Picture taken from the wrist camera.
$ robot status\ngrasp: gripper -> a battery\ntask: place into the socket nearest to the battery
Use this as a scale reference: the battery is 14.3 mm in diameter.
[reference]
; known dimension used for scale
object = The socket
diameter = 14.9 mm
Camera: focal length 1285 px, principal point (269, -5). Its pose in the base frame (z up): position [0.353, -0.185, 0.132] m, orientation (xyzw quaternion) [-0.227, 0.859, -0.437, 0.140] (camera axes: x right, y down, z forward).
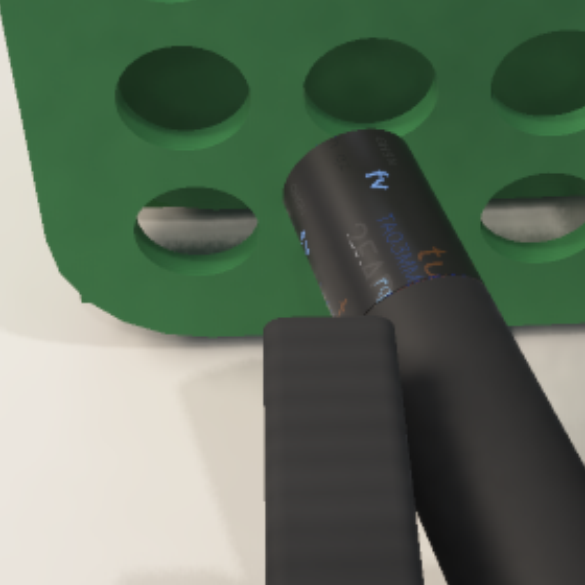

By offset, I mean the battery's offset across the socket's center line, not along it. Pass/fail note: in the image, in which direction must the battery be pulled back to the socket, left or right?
Right
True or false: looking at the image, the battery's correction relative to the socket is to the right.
True
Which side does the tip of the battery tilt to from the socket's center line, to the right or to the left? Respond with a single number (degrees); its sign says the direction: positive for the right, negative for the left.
-16
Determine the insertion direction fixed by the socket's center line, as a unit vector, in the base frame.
[0.52, -0.85, 0.00]
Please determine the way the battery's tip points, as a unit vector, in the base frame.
[0.75, -0.66, 0.09]
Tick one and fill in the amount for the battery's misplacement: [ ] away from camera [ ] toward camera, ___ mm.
Away from camera, 2 mm
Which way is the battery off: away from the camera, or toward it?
away
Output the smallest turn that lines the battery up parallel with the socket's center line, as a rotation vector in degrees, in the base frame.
[4, 3, -17]
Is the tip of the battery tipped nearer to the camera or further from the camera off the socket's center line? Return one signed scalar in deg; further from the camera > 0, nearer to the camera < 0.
-7
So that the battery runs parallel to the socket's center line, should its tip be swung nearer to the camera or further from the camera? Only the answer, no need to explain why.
Further
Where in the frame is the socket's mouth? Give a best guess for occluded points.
(370, 92)
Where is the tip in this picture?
(346, 176)
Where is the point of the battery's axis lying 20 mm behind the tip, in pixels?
(422, 331)
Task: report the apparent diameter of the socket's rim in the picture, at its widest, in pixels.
136
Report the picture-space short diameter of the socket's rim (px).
104
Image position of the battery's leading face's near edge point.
(343, 130)
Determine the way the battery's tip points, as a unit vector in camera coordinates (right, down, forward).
[-0.31, -0.61, 0.73]
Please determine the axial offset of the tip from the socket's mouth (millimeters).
10
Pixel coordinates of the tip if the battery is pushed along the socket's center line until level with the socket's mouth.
(340, 111)
